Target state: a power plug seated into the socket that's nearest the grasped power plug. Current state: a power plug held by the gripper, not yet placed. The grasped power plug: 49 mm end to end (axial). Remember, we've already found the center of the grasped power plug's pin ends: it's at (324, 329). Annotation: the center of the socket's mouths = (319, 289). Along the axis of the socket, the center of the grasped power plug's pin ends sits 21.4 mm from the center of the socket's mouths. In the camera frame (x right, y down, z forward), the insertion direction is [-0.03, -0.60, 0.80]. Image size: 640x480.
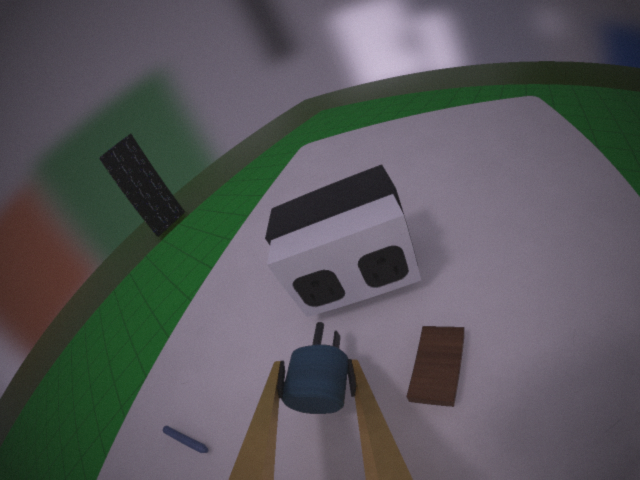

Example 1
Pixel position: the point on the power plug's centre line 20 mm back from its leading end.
(319, 358)
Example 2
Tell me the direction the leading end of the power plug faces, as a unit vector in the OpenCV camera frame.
[0.14, -0.57, 0.81]
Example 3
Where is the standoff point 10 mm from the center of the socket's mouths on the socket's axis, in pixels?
(319, 302)
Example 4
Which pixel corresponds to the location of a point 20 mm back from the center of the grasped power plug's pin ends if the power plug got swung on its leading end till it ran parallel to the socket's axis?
(326, 358)
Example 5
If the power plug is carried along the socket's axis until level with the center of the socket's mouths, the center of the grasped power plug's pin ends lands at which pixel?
(323, 302)
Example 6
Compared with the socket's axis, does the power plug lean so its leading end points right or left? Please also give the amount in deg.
10° right
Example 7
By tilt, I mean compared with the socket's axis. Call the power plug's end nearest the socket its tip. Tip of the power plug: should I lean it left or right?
Left.
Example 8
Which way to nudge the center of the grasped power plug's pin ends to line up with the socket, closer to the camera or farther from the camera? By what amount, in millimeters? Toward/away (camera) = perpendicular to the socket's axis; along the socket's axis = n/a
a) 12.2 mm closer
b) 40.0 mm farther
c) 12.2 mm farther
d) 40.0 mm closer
a
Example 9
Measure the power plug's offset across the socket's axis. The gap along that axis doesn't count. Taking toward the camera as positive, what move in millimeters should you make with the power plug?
12.2 mm
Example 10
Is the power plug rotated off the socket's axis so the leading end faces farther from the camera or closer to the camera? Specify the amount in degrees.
2° farther
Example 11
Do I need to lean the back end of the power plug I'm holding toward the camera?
No.
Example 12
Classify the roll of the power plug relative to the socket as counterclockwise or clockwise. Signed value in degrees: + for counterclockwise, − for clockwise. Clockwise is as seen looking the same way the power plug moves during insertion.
1
